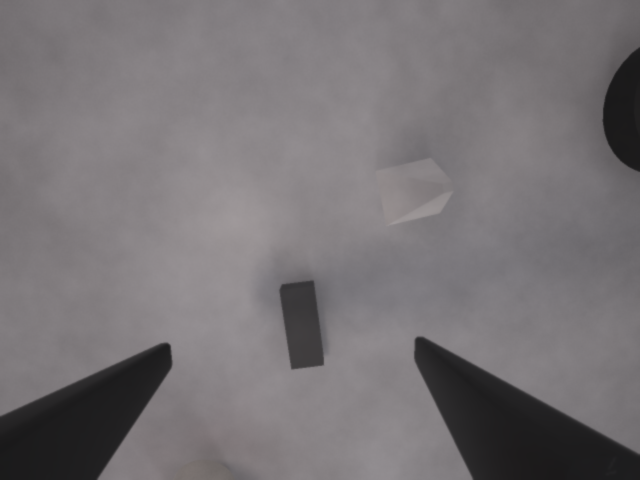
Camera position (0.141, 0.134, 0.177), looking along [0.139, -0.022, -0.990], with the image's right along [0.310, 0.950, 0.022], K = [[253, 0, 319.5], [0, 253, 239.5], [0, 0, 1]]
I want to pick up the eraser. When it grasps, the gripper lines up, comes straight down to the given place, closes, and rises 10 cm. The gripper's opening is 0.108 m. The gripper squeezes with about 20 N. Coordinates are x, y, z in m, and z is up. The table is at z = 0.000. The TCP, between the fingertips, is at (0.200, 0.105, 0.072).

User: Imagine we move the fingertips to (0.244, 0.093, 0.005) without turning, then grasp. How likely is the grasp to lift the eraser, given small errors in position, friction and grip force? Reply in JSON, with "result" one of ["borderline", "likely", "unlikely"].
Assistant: {"result": "likely"}

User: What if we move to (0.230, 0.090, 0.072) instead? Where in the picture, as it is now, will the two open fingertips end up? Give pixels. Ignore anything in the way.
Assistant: (167, 421) and (400, 414)

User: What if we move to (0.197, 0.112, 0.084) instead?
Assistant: (167, 359) and (440, 352)

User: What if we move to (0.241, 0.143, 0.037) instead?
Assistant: (290, 360) and (469, 356)
